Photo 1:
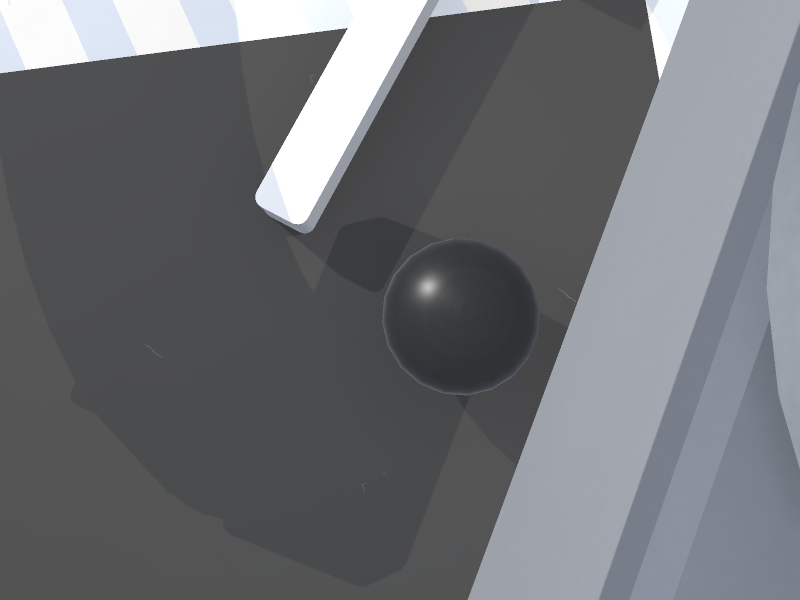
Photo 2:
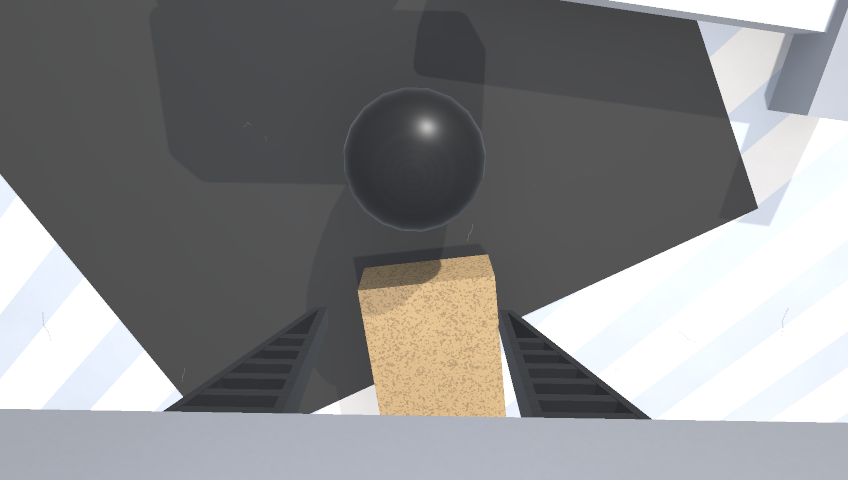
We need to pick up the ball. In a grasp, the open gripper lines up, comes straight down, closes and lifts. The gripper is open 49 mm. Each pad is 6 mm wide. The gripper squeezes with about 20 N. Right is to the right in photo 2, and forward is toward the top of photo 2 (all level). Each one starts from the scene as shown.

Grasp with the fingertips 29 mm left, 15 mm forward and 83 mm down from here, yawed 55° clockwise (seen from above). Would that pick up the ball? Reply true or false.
false

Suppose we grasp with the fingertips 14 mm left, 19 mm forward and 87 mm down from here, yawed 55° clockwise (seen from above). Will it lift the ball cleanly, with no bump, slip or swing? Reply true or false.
false
